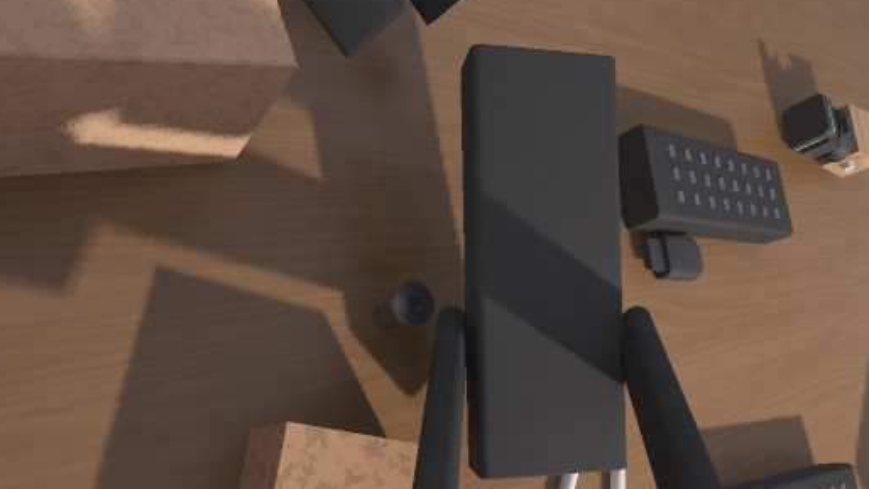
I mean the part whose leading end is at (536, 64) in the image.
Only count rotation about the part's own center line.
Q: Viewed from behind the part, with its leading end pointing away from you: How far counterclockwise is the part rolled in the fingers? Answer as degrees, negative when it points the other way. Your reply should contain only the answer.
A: -13
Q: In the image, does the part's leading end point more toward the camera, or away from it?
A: away
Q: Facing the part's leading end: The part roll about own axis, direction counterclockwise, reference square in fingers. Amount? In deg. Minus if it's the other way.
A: 13
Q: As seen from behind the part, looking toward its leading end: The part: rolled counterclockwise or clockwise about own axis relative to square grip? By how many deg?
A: clockwise, 13 degrees
